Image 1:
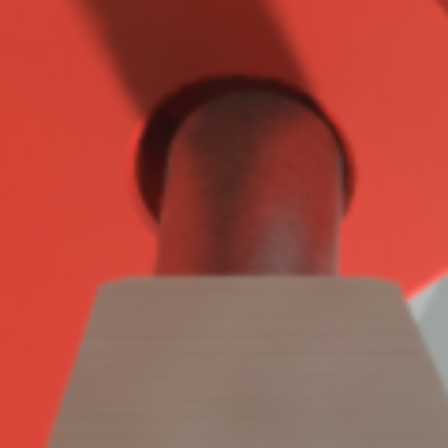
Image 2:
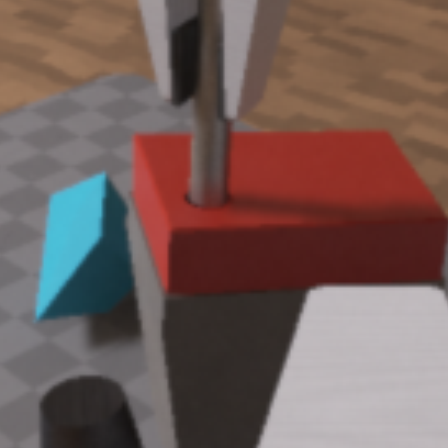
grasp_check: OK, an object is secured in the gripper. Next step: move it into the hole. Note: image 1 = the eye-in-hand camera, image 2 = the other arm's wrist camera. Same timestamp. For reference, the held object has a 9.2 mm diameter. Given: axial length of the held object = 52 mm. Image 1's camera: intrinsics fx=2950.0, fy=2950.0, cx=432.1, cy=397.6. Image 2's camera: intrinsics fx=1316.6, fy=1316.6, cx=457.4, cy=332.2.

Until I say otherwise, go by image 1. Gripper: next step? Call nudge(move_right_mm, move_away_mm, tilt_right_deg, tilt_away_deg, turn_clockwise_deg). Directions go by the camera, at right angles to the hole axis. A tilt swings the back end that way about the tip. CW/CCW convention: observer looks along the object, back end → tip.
nudge(-0.7, 0.5, 0, 0, 0)

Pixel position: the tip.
(255, 168)

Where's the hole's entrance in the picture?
(241, 174)

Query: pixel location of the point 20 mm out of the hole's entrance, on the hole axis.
(221, 387)

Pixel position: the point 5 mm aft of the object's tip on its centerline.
(251, 217)

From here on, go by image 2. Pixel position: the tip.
(209, 198)

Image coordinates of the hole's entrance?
(208, 197)

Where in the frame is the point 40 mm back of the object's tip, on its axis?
(217, 38)

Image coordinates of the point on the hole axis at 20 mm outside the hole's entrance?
(212, 120)

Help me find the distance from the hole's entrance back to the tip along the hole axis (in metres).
0.000 m

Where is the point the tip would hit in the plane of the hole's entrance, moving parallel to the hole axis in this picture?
(209, 199)

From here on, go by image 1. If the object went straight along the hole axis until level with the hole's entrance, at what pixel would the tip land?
(255, 166)
